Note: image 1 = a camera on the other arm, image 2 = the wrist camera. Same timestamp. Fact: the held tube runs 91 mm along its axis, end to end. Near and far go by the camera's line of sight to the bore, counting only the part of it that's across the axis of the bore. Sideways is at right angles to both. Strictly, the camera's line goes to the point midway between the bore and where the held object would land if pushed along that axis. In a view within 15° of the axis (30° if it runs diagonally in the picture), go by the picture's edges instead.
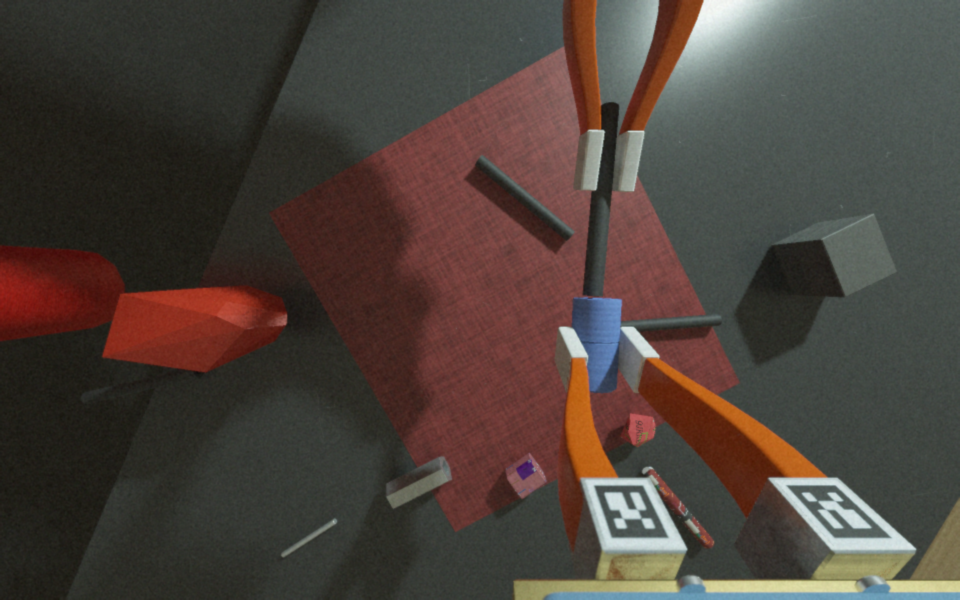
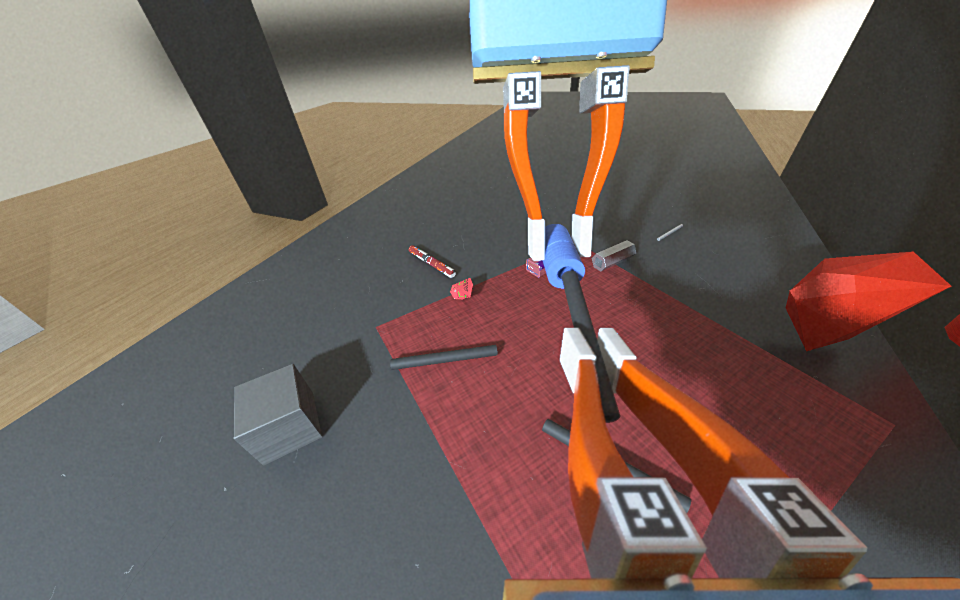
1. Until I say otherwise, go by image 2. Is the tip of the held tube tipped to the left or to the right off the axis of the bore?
right

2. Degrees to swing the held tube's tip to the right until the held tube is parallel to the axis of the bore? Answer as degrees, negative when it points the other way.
-4

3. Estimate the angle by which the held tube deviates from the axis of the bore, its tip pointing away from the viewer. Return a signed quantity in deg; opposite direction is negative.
-1

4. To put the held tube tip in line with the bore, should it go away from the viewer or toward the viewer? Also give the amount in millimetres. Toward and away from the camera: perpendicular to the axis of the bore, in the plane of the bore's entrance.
1.6 mm toward

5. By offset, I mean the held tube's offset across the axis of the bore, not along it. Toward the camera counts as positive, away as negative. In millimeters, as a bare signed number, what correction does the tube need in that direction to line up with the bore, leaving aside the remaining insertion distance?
1.6

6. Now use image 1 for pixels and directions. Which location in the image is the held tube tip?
(592, 295)

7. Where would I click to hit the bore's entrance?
(596, 298)

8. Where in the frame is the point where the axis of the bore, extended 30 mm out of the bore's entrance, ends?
(599, 236)

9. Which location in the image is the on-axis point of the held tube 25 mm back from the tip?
(596, 244)

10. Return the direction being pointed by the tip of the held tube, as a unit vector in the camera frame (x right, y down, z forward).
[-0.08, 1.00, 0.02]

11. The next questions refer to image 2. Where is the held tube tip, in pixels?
(569, 276)

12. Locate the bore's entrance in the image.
(566, 274)

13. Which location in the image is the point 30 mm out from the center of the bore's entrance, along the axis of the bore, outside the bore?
(578, 307)

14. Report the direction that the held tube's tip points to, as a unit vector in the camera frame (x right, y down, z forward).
[0.02, -0.69, 0.72]

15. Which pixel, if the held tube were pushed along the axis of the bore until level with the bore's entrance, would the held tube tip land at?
(569, 275)

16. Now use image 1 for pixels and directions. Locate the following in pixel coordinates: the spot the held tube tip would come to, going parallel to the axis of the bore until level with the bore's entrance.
(592, 298)
